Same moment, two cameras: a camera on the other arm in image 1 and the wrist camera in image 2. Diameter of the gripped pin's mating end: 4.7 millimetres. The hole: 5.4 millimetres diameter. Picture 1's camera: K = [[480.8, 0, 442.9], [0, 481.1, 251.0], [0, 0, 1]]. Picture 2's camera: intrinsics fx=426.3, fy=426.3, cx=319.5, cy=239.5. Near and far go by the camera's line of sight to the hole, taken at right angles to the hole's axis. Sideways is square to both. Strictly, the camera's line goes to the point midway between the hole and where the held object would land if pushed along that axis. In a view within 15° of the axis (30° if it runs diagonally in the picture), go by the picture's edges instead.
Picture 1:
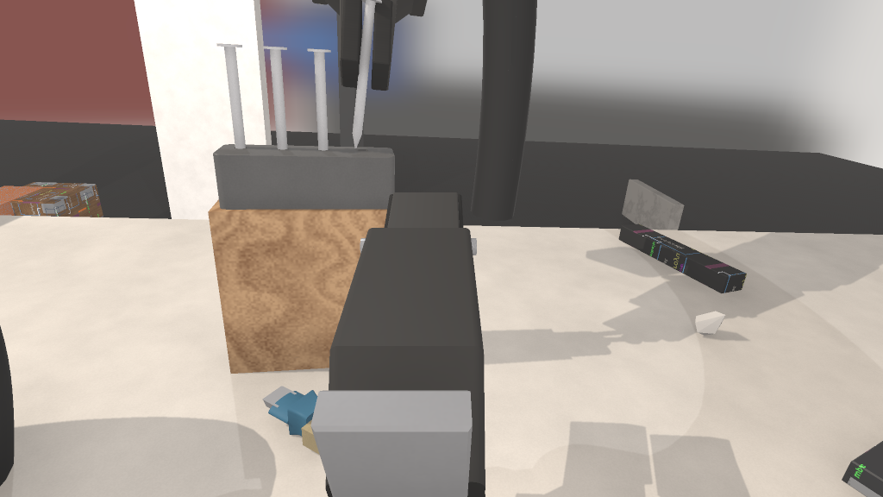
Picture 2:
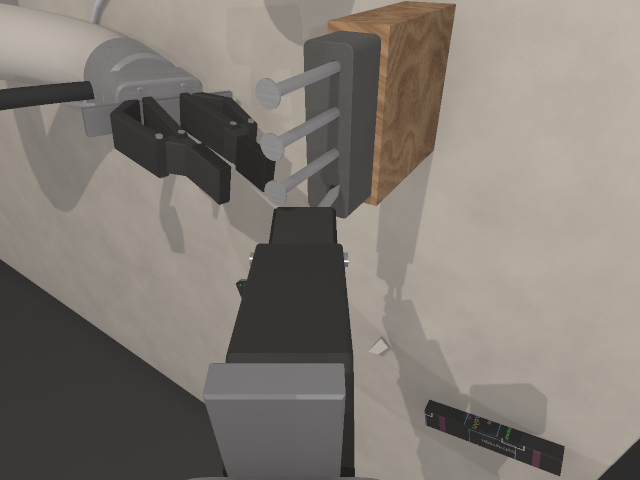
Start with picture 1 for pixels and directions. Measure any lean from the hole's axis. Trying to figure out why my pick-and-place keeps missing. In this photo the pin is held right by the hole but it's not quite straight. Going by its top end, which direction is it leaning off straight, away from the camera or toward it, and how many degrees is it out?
Away from the camera, 8°
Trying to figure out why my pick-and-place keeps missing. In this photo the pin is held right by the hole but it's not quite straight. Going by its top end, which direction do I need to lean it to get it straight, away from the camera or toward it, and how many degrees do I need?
Toward the camera, 8°
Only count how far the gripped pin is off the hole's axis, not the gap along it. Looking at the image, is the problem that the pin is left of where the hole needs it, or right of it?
It's left of it.
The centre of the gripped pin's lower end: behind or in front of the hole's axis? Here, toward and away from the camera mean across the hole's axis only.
behind
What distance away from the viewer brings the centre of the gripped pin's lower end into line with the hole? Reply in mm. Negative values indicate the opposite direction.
-3.2
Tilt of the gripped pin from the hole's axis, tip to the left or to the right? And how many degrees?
7° left
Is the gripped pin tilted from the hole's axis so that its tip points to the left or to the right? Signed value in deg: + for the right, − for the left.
-7
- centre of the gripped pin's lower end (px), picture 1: x=355, y=148
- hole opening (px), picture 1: x=362, y=150
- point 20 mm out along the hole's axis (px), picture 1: x=362, y=108
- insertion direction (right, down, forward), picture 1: [-0.05, 0.92, 0.39]
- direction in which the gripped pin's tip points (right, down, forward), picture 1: [-0.15, 0.96, 0.24]
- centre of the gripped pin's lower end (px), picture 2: x=339, y=185
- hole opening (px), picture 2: x=333, y=190
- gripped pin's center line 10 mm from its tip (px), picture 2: x=331, y=196
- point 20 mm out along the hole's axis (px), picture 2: x=311, y=207
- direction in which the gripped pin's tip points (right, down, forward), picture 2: [0.41, -0.62, 0.67]
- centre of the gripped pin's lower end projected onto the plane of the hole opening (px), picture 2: x=339, y=185
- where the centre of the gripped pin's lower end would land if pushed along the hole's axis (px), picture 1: x=355, y=148
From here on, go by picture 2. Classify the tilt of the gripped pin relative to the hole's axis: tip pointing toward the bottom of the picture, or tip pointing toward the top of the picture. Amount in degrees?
10° up
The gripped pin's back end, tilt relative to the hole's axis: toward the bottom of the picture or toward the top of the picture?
down
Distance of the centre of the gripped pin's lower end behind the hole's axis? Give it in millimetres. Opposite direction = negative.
-4.8
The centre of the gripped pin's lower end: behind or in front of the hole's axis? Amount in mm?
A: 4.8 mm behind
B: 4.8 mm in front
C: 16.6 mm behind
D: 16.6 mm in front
B
